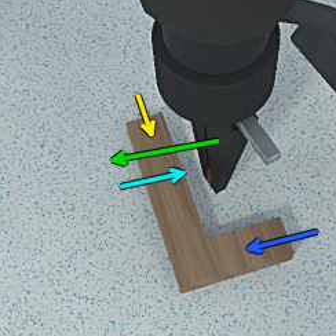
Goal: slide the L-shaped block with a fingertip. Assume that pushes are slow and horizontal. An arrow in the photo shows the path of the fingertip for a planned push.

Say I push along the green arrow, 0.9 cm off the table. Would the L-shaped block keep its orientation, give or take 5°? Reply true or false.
false
